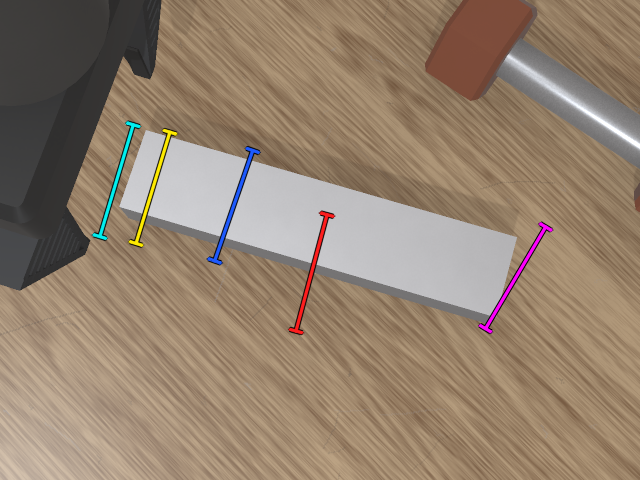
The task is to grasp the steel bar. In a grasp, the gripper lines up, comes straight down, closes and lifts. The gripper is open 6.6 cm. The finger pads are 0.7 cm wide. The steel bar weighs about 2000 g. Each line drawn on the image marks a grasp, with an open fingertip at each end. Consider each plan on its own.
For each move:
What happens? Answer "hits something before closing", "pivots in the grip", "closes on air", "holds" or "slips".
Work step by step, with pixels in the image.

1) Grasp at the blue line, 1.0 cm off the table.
Open fingertips: (214, 260) and (252, 150)
Way in: clear.
The fingers overlap it by 1.8 cm from their tips.
Width at the pads: 4.4 cm
Once gripped, the pads press on it head-on.
Weight: about 2000 g
Center of mass: (317, 227), 4.8 cm horizontally from the middle of where it's gripped
That's more twist than the pads can resist.
Answer: pivots in the grip

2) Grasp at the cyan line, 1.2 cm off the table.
Open fingertips: (99, 236) and (133, 124)
Way in: clear.
Between the pads: nothing. They close 0.6 cm to the side of it.
Answer: closes on air
